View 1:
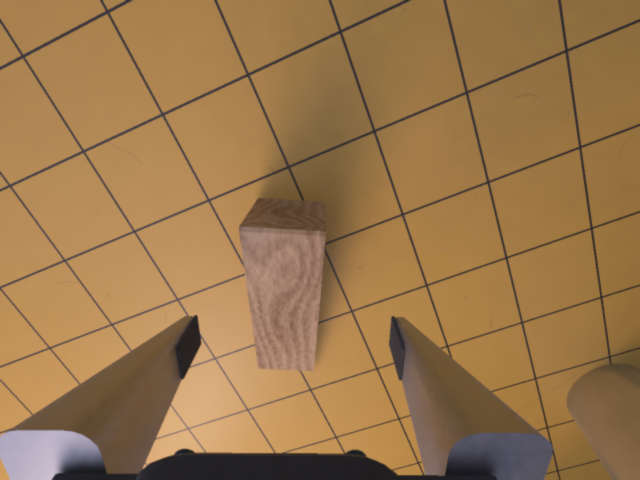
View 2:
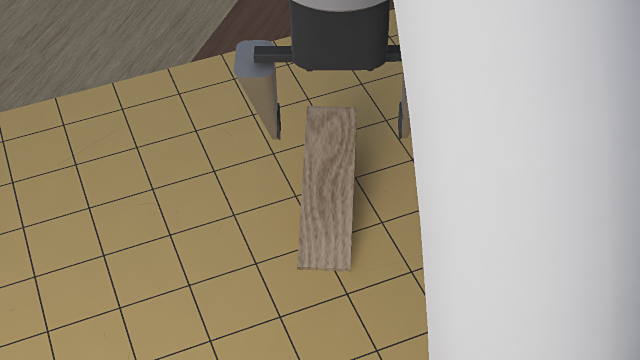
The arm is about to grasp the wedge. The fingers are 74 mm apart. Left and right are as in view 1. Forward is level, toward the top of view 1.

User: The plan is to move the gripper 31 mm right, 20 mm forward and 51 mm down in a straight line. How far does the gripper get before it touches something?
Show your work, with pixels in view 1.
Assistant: Path of the gripper's tip: (294, 329) to (362, 235)
Height above the table: 56 mm to 5 mm
After 30 mm, a finger hits the wedge at (247, 285).
Answer: About 30 mm
